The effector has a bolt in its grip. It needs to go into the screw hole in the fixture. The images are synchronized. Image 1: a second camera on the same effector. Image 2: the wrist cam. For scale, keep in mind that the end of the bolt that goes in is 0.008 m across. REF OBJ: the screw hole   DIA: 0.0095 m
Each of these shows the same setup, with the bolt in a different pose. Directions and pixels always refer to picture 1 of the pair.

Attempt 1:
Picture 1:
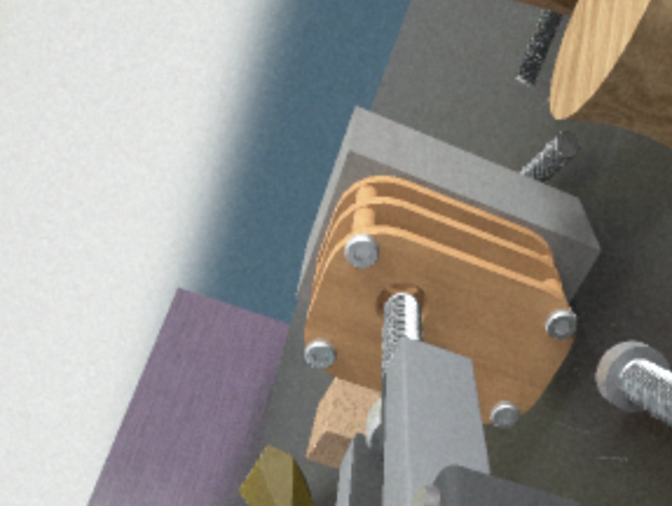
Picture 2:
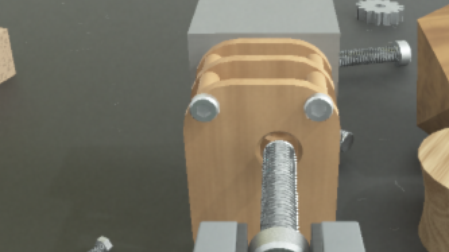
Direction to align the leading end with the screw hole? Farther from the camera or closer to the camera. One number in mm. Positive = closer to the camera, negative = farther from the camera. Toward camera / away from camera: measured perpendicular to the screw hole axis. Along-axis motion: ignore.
0.0

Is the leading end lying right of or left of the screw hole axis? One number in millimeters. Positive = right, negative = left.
0.0

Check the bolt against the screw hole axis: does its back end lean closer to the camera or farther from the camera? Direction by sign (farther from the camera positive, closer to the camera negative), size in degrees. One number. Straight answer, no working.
0

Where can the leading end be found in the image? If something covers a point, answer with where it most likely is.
(402, 308)

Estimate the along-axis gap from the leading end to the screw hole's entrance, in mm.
1.0 mm

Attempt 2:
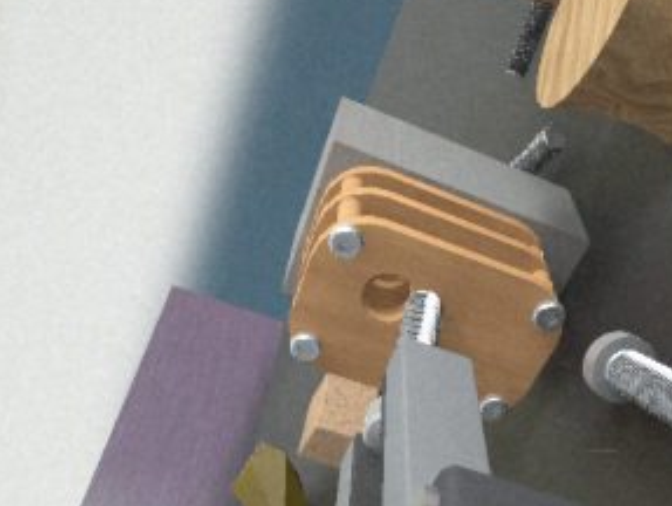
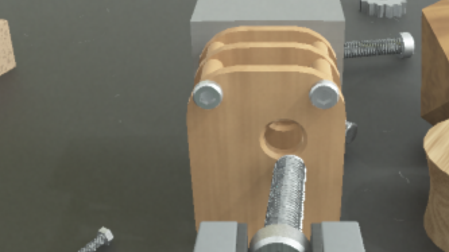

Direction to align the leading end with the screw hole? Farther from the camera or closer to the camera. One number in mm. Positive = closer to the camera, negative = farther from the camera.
1.6

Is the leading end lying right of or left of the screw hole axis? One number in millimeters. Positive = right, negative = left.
7.7

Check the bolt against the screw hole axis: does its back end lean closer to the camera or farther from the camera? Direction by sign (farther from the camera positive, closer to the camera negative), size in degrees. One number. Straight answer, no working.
1

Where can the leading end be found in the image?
(425, 305)

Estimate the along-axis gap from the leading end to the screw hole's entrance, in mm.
0.6 mm

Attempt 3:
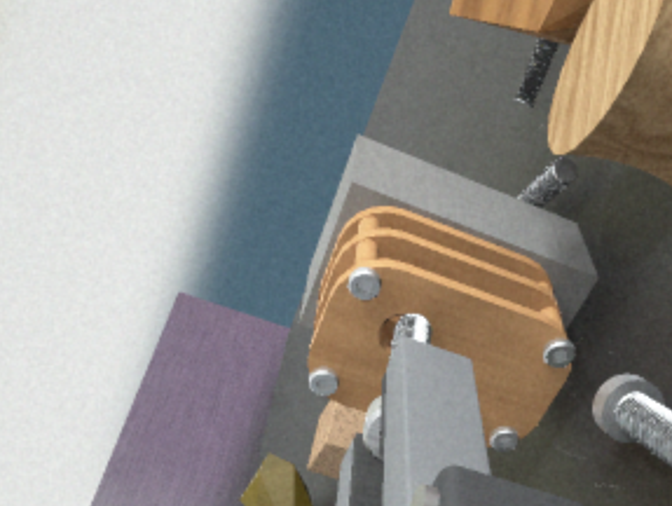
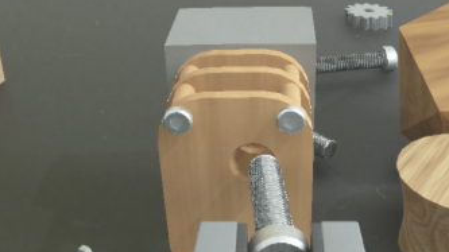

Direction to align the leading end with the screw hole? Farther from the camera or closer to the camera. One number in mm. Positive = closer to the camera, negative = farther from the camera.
-2.1

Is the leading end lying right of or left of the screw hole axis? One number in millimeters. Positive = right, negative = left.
2.1

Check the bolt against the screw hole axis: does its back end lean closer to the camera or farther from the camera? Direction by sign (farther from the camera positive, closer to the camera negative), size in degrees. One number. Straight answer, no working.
-7

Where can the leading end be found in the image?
(413, 329)

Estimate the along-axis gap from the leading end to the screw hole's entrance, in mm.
0.7 mm

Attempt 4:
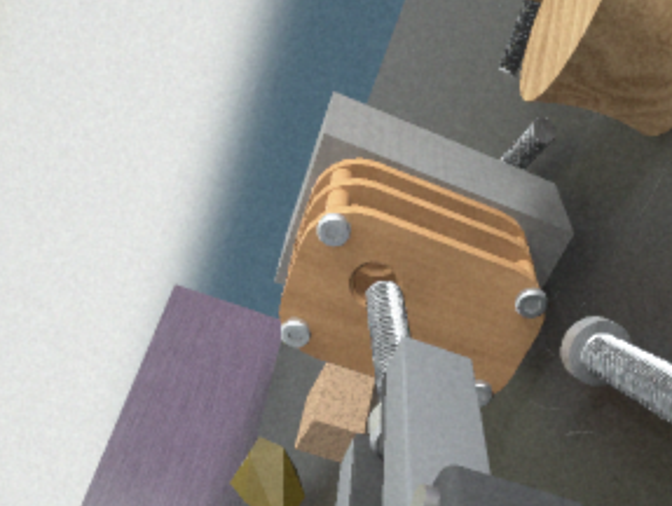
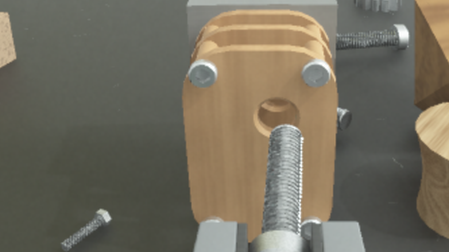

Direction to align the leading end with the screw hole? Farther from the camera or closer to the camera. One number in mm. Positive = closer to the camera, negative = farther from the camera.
-1.6

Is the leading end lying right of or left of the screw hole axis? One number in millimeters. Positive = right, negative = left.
2.0

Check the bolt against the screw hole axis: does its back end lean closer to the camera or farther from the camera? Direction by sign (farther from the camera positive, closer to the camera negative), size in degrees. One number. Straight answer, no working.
5

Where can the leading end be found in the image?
(384, 295)

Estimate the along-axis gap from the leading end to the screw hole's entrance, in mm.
7.0 mm

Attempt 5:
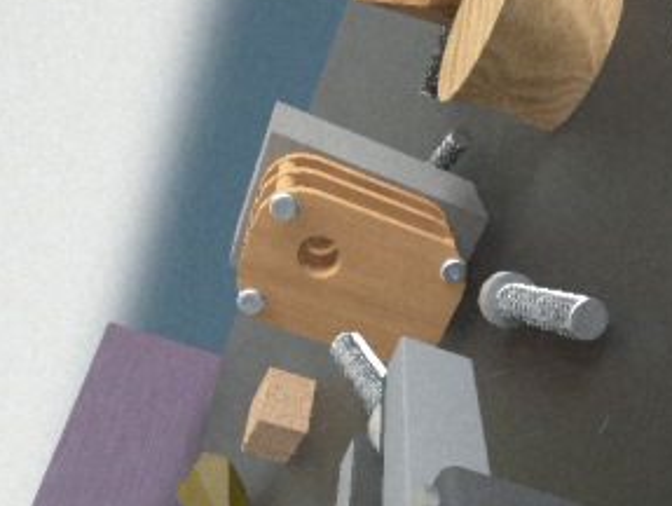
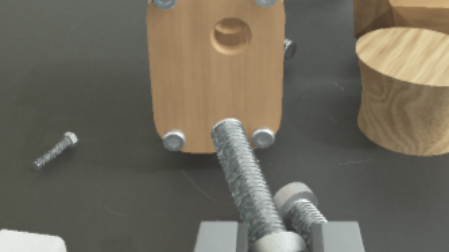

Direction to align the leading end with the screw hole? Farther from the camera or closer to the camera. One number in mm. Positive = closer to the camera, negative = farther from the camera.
4.5

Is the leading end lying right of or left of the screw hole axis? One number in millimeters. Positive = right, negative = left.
5.9

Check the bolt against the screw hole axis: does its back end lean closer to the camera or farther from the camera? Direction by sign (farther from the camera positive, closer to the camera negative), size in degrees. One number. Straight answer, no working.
-9

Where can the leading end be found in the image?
(348, 348)

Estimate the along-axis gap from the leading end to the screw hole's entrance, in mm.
38.2 mm
